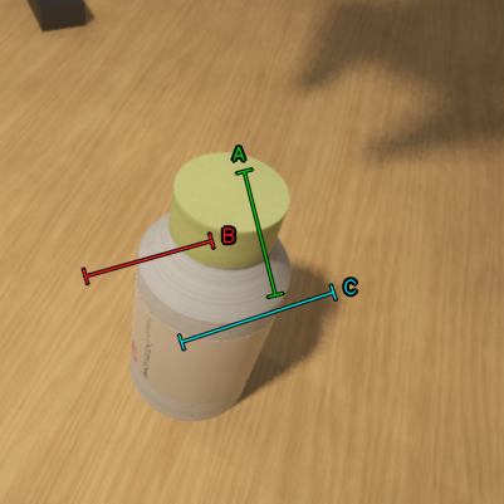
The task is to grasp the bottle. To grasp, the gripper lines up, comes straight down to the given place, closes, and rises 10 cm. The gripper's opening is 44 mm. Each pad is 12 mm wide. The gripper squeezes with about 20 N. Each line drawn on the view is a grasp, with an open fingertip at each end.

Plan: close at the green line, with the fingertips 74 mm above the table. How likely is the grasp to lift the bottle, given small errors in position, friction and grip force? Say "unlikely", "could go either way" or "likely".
likely
